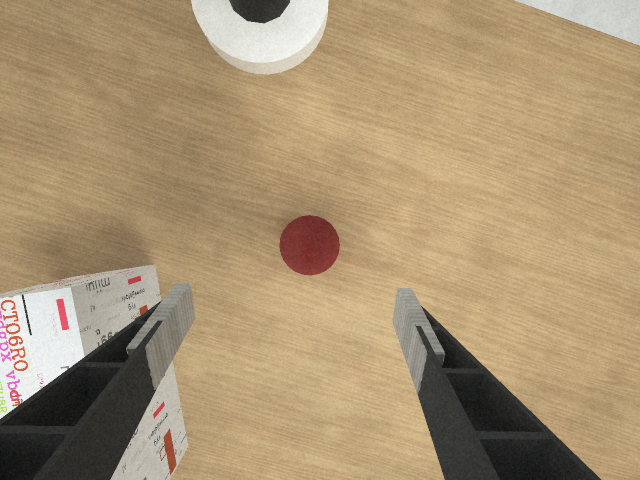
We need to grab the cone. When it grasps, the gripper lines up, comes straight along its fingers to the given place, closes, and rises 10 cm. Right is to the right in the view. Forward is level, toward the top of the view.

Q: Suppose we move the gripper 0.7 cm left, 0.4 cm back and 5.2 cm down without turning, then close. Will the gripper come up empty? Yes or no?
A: Yes

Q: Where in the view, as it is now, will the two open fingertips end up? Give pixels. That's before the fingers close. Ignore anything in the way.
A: (213, 286) and (362, 289)

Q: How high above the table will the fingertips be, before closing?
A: 3.9 cm
